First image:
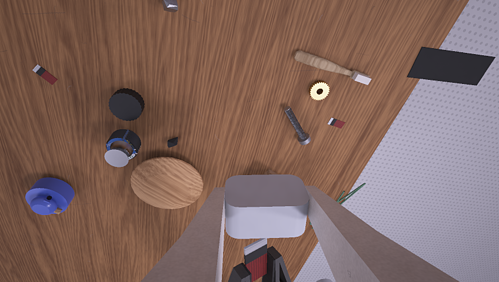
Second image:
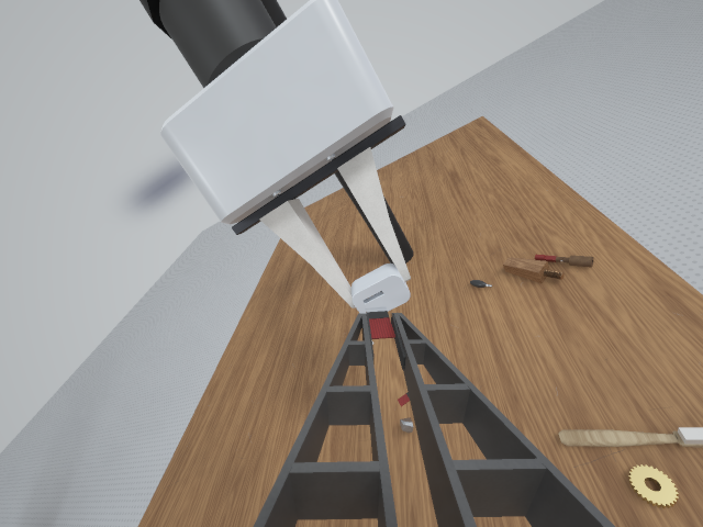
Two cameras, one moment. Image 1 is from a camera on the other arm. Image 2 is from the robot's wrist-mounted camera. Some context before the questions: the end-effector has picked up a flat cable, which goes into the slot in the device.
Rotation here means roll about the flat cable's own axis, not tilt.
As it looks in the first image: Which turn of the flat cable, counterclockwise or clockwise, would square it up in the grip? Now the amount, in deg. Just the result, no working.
counterclockwise, 1.7°
